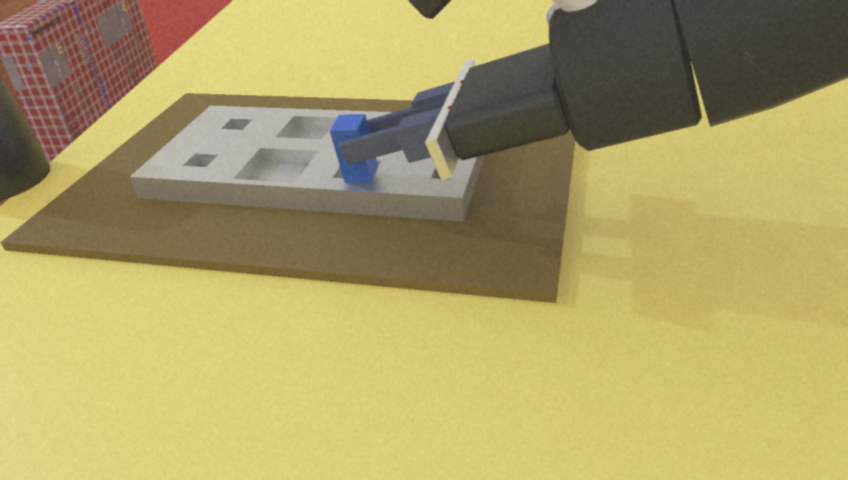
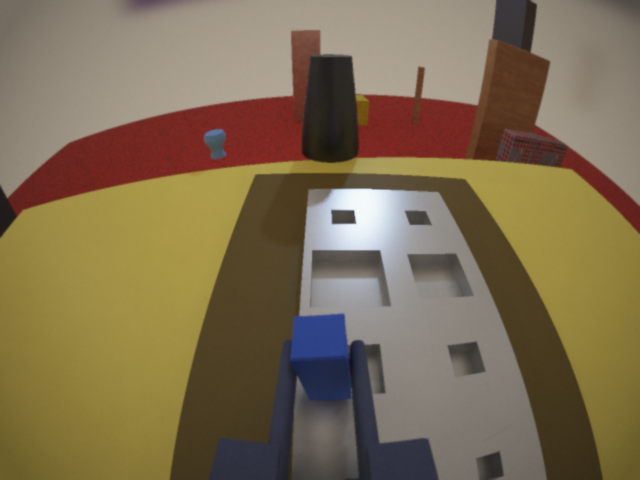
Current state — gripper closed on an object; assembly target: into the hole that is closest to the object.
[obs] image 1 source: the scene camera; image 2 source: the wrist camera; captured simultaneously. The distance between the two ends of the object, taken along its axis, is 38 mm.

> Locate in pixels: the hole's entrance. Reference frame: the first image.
x=357, y=169
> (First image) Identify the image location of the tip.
x=362, y=175
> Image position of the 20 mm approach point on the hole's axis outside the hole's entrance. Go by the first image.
x=353, y=139
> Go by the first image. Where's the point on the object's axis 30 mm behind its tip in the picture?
x=350, y=133
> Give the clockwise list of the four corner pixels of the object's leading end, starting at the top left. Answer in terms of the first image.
x=353, y=168, x=377, y=168, x=370, y=183, x=346, y=183
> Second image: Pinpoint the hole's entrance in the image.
x=355, y=369
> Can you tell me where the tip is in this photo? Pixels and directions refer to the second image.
x=330, y=382
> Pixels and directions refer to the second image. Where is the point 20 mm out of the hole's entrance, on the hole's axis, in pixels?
x=360, y=349
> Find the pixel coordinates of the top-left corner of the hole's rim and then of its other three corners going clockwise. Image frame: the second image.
x=327, y=345, x=379, y=343, x=385, y=393, x=327, y=395
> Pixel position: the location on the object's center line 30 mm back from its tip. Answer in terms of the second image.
x=321, y=348
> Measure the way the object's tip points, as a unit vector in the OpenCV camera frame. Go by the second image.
[0.12, 0.78, 0.62]
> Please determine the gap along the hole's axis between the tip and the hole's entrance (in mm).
1.9 mm
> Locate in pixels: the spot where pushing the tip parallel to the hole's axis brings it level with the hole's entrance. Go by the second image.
x=330, y=383
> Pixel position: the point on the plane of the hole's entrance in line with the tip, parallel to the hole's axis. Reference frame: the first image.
x=362, y=178
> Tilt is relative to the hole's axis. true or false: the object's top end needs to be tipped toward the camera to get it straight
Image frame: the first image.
false
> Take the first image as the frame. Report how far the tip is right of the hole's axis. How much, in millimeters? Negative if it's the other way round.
2.3
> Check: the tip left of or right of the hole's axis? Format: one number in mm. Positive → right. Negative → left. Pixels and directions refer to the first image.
2.3
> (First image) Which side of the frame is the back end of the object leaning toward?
Left
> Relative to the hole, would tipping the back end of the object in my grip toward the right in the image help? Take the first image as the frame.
Yes
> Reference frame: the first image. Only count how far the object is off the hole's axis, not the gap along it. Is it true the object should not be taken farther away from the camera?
No
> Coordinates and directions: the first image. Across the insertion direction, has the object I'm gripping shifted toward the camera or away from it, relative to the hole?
It has shifted toward the camera.
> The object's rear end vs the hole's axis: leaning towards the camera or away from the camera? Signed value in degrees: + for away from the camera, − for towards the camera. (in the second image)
3
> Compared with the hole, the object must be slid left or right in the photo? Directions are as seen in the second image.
Right
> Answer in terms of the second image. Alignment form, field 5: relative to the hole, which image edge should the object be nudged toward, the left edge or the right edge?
Right edge
